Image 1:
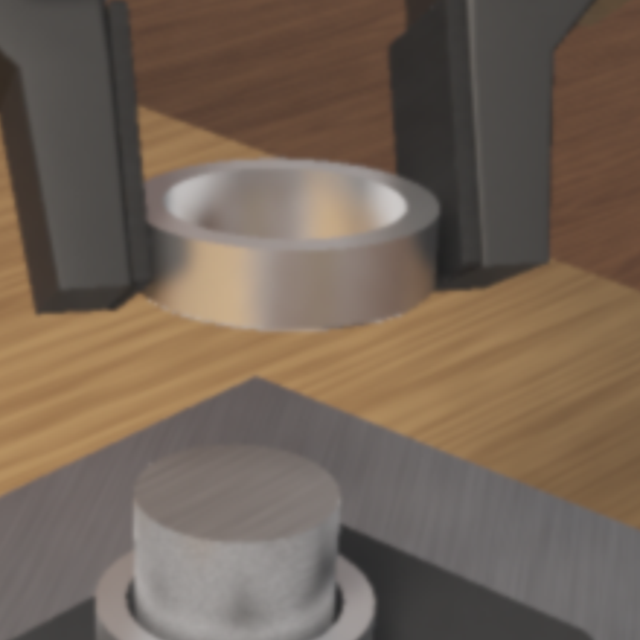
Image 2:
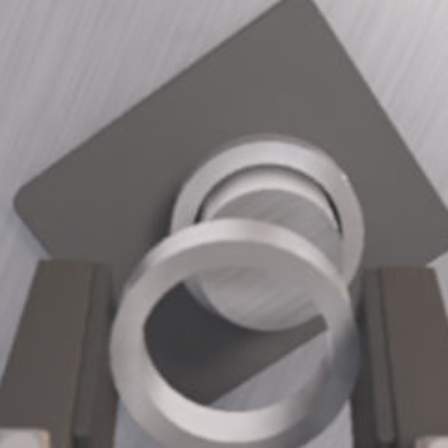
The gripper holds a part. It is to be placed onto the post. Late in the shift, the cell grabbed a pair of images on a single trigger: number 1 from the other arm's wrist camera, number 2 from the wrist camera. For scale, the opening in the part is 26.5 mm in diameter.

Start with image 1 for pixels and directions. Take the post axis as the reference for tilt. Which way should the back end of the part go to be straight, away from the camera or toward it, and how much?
Toward the camera, 4 degrees.

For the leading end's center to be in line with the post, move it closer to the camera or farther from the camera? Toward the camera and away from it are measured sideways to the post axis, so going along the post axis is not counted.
closer

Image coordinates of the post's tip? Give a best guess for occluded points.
(237, 491)

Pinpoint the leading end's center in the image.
(283, 279)

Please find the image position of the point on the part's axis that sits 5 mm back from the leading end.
(284, 234)

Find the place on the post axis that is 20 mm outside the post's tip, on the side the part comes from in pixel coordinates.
(239, 329)

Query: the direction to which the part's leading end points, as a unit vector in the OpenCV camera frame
[-0.02, 0.83, 0.56]

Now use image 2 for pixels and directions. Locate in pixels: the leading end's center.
(235, 331)

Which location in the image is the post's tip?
(270, 261)

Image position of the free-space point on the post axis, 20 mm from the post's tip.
(274, 300)

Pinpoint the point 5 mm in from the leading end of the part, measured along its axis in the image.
(235, 346)

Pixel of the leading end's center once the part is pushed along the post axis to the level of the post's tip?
(235, 280)

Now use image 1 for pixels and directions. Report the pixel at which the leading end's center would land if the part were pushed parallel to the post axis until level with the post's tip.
(277, 473)

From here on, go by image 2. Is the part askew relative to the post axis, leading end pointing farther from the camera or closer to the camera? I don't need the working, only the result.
closer
